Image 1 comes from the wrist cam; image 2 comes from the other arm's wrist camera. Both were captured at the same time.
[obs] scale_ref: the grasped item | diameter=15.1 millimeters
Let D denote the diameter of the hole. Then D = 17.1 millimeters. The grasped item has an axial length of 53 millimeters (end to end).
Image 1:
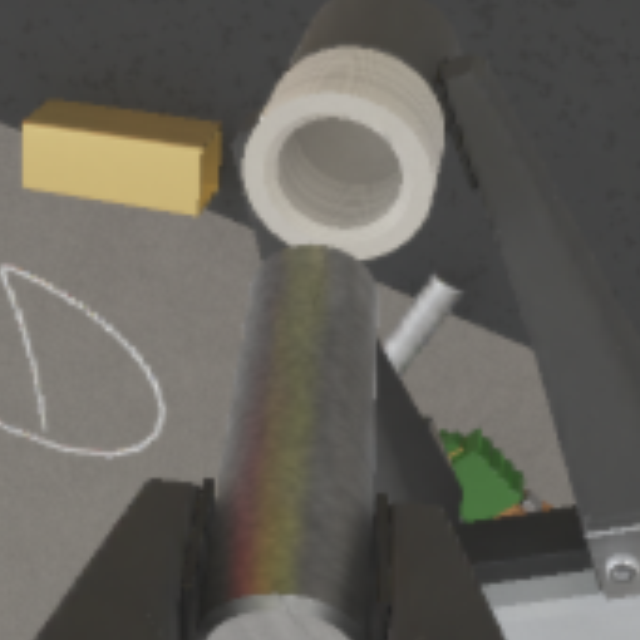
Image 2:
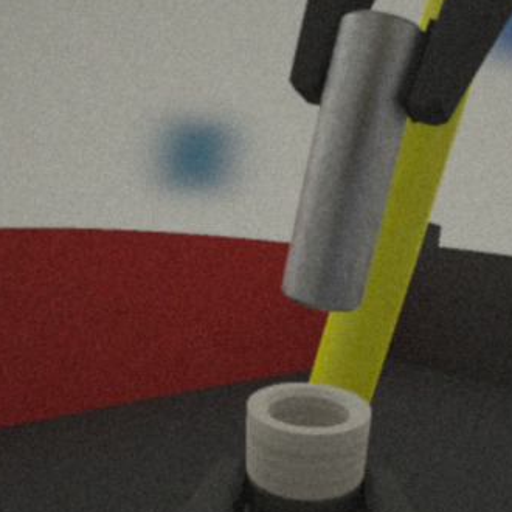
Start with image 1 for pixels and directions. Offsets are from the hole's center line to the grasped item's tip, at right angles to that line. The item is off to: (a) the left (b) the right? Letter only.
b
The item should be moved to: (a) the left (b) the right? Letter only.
a
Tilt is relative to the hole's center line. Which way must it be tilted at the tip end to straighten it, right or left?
right
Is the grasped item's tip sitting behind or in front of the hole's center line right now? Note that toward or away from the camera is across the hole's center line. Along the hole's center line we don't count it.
behind
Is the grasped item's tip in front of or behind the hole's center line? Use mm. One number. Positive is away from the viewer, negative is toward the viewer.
+1.7
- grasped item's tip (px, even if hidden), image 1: [314, 292]
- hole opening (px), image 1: [336, 179]
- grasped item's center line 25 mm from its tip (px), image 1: [300, 438]
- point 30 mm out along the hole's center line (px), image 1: [288, 312]
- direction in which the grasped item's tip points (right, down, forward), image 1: [0.00, -0.63, 0.78]
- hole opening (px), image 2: [309, 405]
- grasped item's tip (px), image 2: [320, 300]
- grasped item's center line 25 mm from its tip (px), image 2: [350, 167]
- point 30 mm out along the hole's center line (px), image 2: [321, 259]
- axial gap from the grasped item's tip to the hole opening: 22.7 mm
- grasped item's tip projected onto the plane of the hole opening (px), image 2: [311, 411]
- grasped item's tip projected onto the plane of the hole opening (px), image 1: [347, 195]
